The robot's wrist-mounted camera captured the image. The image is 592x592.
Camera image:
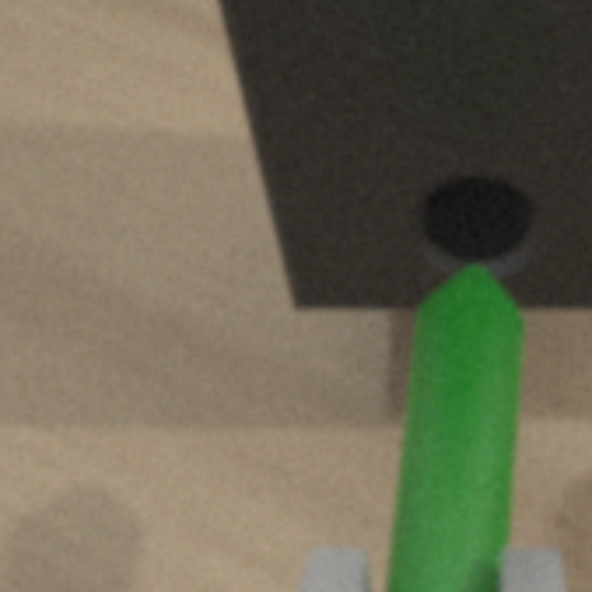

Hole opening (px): (476, 230)
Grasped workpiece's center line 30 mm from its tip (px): (448, 564)
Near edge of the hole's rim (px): (477, 185)
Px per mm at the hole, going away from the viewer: 8.1
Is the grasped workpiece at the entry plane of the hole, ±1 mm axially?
No
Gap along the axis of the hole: 9 mm
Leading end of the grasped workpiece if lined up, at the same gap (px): (475, 304)
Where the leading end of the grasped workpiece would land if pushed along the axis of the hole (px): (476, 199)
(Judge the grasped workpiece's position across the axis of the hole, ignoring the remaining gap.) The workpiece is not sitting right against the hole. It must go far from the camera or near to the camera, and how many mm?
Far from the camera, by 4 mm.
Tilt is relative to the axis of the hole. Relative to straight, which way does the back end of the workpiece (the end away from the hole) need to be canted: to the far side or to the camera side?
Camera side
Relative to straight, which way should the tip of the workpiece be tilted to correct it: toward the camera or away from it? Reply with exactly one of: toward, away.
away
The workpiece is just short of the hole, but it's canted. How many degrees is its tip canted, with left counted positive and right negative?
-4°
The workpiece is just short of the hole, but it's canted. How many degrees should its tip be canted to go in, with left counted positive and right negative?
+4°
